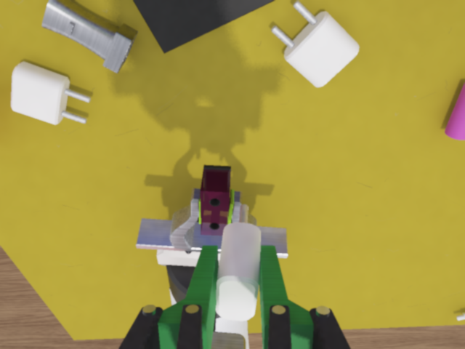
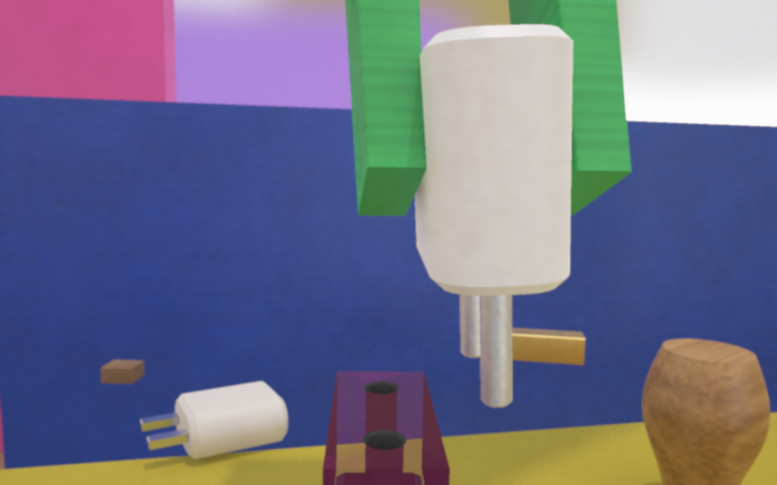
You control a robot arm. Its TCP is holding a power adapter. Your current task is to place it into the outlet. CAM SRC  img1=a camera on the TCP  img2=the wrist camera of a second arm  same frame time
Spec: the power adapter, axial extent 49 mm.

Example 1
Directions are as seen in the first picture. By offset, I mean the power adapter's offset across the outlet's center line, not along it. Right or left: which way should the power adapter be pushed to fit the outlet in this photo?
It should be pushed to the left.
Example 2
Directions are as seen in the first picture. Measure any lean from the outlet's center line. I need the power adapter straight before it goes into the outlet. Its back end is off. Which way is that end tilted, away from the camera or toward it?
Away from the camera.
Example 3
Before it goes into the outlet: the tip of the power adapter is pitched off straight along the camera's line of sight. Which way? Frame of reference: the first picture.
Toward the lens
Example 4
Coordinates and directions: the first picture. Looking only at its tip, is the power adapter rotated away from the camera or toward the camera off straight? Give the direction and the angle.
Toward the camera, 2°
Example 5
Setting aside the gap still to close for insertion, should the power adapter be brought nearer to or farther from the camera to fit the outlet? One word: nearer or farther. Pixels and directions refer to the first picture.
farther
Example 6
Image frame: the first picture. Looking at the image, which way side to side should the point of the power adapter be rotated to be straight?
Left
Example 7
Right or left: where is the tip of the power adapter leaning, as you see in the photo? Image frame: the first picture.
right
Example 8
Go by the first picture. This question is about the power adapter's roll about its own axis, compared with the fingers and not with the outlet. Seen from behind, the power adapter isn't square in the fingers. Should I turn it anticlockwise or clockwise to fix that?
anticlockwise
